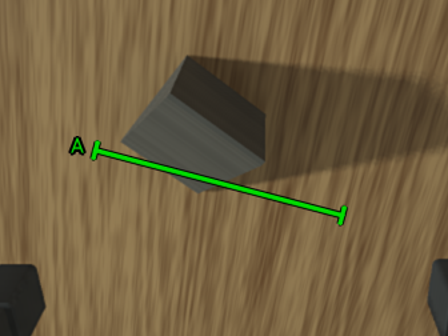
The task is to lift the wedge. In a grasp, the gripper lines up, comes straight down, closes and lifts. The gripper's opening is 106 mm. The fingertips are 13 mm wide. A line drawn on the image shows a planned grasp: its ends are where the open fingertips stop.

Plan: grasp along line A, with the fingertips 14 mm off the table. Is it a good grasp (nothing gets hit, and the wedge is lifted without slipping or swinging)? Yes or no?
No
